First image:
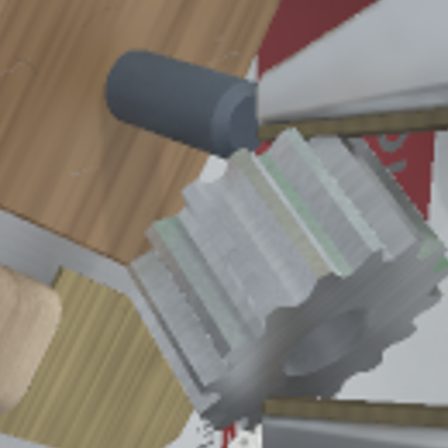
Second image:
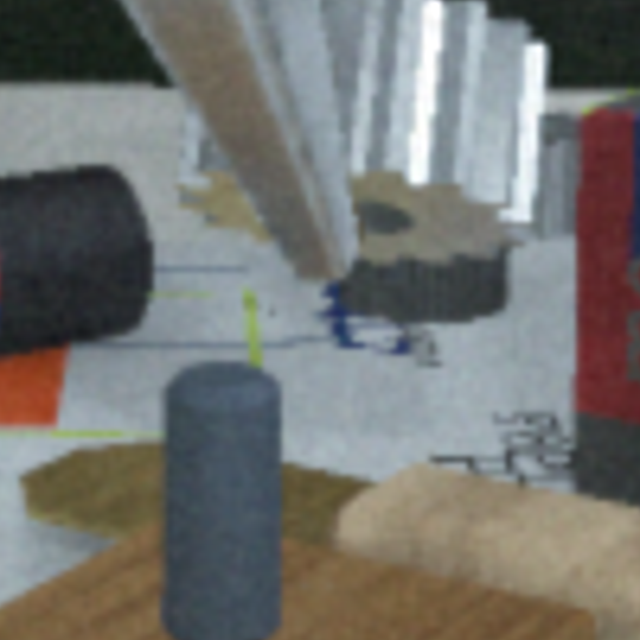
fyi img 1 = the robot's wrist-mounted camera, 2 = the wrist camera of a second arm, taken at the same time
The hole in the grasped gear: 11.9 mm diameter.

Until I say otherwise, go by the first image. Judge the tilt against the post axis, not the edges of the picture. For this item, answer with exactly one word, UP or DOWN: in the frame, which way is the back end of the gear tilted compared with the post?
DOWN

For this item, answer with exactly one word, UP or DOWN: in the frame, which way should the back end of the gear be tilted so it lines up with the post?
UP

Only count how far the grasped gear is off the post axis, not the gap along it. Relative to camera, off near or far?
Near

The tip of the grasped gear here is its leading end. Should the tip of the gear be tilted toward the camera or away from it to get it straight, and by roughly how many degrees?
Away from the camera, 7°

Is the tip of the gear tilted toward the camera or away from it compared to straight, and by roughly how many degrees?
Toward the camera, 7°

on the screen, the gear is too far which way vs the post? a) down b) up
a

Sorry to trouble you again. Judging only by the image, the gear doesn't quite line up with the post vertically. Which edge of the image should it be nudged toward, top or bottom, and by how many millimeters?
Top, 12 mm

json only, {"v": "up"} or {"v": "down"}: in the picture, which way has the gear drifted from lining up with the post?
{"v": "down"}
